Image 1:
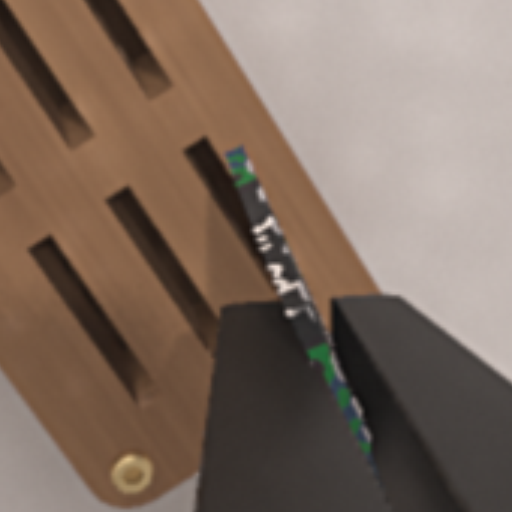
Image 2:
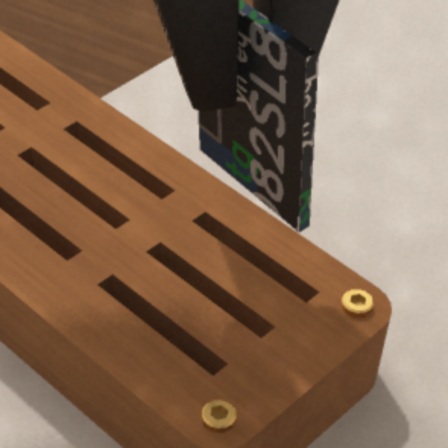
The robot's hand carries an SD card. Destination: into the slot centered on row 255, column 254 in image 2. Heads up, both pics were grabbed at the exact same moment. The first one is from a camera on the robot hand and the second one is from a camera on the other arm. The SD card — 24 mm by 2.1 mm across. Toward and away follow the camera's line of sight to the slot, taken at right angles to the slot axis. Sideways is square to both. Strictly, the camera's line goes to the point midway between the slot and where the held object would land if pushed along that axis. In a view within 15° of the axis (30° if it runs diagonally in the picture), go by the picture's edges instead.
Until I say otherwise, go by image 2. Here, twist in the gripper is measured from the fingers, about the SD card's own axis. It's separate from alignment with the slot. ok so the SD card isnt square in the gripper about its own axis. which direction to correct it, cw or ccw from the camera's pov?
cw

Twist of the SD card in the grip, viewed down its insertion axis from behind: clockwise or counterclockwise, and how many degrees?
Counterclockwise 23°

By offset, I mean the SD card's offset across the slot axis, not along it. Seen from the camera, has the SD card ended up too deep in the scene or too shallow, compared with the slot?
Too deep

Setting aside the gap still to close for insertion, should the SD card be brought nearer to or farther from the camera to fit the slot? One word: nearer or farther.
nearer

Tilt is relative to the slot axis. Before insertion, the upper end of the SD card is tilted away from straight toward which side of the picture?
Left

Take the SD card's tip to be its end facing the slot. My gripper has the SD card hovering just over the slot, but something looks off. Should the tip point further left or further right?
Further left.

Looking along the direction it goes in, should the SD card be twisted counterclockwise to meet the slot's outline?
Yes.

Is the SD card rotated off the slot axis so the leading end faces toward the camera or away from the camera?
Away

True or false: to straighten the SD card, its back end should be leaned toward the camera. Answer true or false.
false
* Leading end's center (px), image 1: (276, 242)
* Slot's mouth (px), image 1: (248, 227)
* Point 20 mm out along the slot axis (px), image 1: (296, 317)
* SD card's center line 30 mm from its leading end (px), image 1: (347, 411)
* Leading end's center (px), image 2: (252, 187)
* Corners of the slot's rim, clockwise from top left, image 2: (191, 220), (205, 211), (320, 292), (306, 302)
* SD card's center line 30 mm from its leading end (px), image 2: (252, 26)
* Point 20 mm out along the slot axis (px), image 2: (262, 161)
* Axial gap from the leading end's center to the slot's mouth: 11.3 mm
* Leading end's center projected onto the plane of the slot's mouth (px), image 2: (248, 239)
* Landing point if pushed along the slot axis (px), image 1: (250, 196)

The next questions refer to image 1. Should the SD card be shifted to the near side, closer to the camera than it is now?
No
